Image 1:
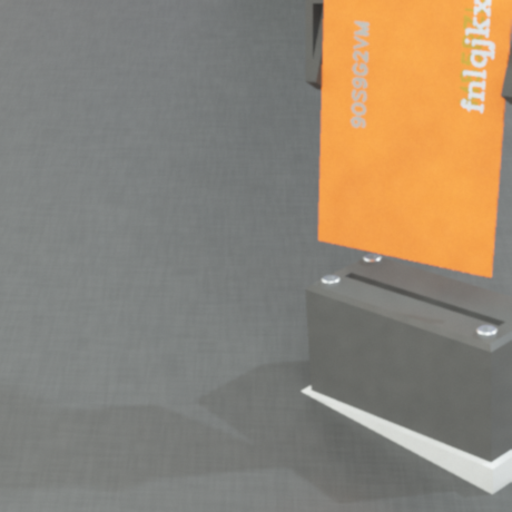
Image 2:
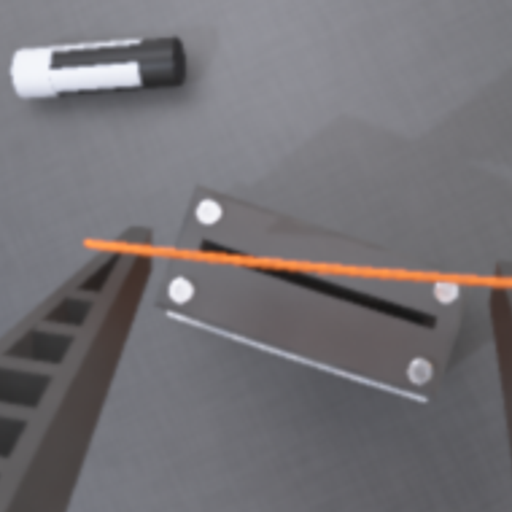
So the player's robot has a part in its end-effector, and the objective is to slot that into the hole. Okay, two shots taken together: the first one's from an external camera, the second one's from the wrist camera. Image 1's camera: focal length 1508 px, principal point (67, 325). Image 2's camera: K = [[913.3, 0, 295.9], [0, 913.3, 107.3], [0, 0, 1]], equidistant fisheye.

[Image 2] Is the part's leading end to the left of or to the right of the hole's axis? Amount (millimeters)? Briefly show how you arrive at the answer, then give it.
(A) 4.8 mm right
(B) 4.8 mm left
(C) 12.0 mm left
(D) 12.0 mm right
Leading end at (339, 272), hole at (317, 284)
Gap along the axis ≈ 12.9 mm
Pushed straight in, it lands at (338, 276)
Its miss has a component of 21.3 px to the right
Scale that way ≈ 4.45 px/mm
Offset = 21.3 / 4.45 = 4.8 mm
Answer: A
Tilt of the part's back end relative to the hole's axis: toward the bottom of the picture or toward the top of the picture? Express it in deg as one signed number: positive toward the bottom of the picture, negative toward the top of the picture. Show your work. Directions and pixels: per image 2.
Leading end at (339, 272)
50 mm back along its center line: (323, 269)
If it were straight, that would be at (340, 252)
The difference has a component of 17.2 px toward the bottom of the picture
At about 6.33 px/mm, that's 17.2 / 6.33 = 2.7 mm
Its back end leans asin(2.7 / 50) = 3° that way, so its leading end points toward the top of the picture
Answer: 3
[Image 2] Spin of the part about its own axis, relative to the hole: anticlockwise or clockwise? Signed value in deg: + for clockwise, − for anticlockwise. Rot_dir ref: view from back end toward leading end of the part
-13
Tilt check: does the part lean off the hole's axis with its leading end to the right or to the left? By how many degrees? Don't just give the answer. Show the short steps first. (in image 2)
Leading end at (339, 272)
50 mm back along its center line: (323, 269)
If it were straight, that would be at (340, 252)
The difference has a component of 17.8 px to the left
At about 6.38 px/mm, that's 17.8 / 6.38 = 2.8 mm
Its back end leans asin(2.8 / 50) = 3° that way, so its leading end points to the right
Answer: right, 3°
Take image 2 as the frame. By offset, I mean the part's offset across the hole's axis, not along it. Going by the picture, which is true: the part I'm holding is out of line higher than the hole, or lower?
higher
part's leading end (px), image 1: (401, 258)
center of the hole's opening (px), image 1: (421, 298)
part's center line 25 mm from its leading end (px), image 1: (406, 176)
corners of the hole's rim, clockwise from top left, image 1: (344, 276), (351, 272), (505, 321), (498, 326)
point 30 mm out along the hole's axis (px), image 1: (419, 202)
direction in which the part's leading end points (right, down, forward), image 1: [0.05, 0.90, 0.42]
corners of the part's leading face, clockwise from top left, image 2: (220, 259), (460, 280), (459, 284), (219, 263)
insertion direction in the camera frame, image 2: [0.04, 0.24, 0.97]
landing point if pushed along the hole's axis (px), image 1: (403, 298)
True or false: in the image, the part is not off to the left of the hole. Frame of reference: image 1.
False
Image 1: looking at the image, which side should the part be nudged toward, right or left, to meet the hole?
right
